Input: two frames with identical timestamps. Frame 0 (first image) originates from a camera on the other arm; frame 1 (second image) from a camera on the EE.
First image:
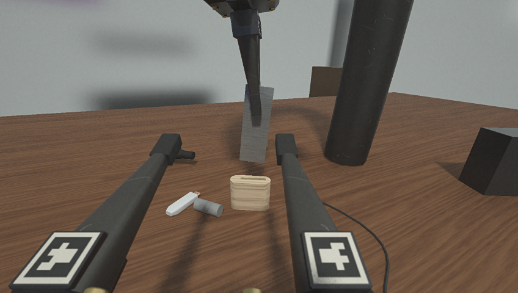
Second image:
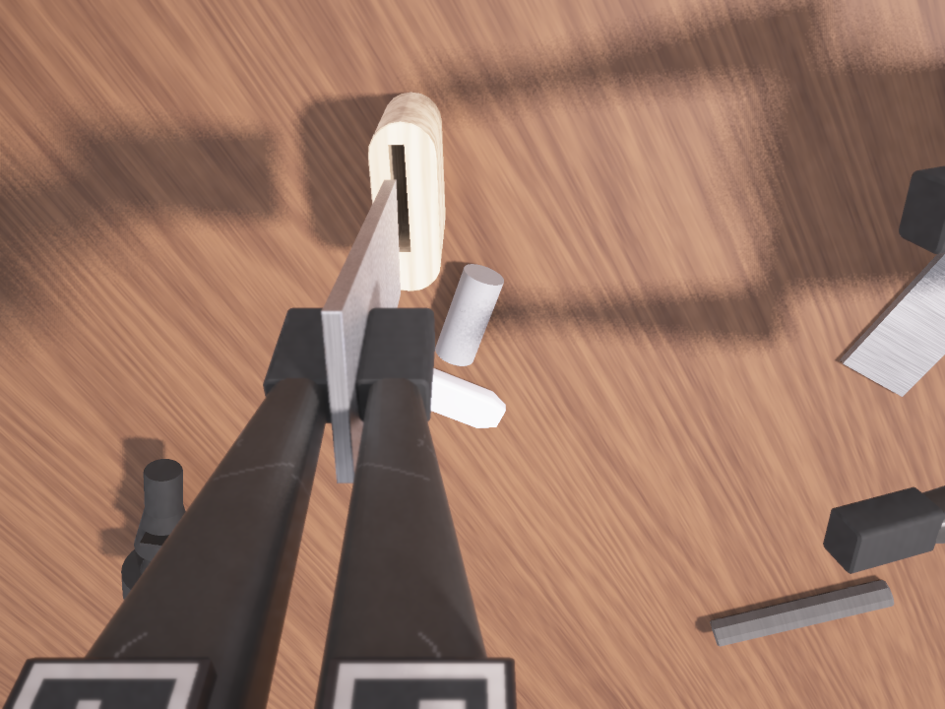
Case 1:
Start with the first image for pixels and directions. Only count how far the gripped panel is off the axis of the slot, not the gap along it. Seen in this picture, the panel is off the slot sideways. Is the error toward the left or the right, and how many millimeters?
Toward the left, 2 mm
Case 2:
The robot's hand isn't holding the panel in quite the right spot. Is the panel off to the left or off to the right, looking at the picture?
It's off to the left.
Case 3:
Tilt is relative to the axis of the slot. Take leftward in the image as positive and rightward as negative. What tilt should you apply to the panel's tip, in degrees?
-5°
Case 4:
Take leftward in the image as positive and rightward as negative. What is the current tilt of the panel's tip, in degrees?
5°
